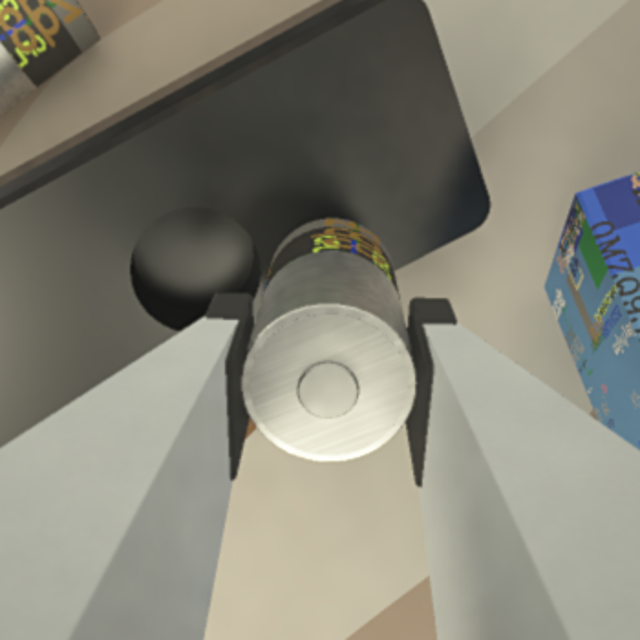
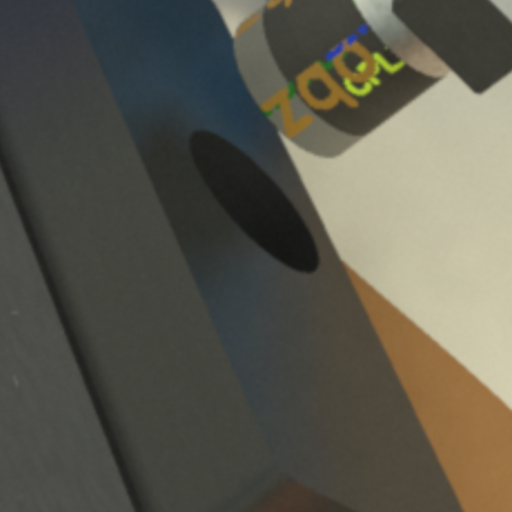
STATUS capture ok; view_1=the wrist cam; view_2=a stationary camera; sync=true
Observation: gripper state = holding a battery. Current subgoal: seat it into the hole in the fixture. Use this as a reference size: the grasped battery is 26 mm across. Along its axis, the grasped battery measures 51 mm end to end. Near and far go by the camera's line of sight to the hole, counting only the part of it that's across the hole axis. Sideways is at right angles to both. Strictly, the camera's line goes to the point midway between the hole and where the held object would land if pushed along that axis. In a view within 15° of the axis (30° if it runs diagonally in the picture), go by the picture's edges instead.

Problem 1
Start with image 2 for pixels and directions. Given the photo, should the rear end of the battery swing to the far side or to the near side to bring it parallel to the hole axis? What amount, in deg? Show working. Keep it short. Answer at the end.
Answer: If it were straight, the battery would be seen about 74° from end-on
It's seen about 63° from end-on
Its rear end leans 74 - 63 = 11° to the near side, so its tip points to the far side
Final answer: Far side, 11°

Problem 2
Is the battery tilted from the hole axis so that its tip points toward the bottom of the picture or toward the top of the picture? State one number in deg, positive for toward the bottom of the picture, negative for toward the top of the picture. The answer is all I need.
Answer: -4

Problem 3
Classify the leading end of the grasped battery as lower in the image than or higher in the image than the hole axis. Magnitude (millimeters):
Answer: Higher, 9.0 mm

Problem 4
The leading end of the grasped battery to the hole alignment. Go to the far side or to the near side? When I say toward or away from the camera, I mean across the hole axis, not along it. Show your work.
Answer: Image 2: tip at (290, 89), hole at (255, 201)
Image 1: tip at (331, 280), hole at (196, 273)
Let g be the gap along the axis, d the offset away from image 2's camera, and s the offset downward in image 2
s ≈ -9.0 mm
In image 2 it looks 15.9 mm out along the axis: 0.95 g + 0.3 d = 15.9
In image 1 it looks 27.6 mm across the axis (right is positive): 0.92 d - 0.38 s = 27.6
Solving: g = 8.4 mm, d = 26.3 mm
Final answer: Near side
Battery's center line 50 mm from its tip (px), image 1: (328, 388)
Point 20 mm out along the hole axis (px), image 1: (200, 304)
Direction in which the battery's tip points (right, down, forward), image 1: [0.06, -0.47, 0.88]
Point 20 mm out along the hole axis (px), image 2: (351, 113)
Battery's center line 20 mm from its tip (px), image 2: (383, 16)
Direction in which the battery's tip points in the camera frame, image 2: [-0.69, 0.46, 0.56]
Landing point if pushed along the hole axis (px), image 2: (253, 123)
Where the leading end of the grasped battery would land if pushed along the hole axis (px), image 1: (323, 268)
